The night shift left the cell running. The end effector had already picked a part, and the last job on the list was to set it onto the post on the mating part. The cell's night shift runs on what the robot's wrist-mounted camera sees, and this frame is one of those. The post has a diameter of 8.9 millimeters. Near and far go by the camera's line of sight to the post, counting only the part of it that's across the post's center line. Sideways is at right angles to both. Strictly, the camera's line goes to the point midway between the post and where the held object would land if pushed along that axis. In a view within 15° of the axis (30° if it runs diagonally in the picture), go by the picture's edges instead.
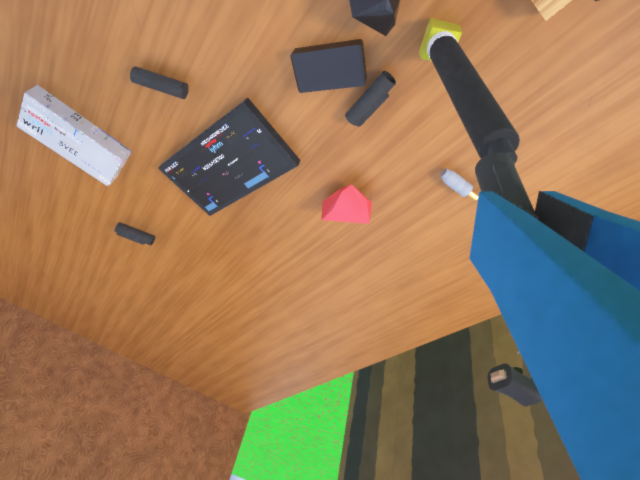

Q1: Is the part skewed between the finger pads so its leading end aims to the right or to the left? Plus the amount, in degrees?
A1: right, 5°
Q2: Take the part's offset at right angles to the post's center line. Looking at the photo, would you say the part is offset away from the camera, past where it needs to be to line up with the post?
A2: No
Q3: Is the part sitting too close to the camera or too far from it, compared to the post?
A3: Too close
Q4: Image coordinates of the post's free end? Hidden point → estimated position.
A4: (512, 170)
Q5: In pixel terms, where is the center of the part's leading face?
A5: (493, 166)
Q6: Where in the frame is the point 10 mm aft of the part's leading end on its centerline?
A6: (500, 184)
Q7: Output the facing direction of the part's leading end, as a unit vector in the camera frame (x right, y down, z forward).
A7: [0.07, -0.73, 0.68]
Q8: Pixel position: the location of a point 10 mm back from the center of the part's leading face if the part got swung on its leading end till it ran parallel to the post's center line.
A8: (502, 184)
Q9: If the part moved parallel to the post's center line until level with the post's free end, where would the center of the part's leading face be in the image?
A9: (483, 147)
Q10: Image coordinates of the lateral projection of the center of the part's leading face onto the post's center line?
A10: (523, 189)
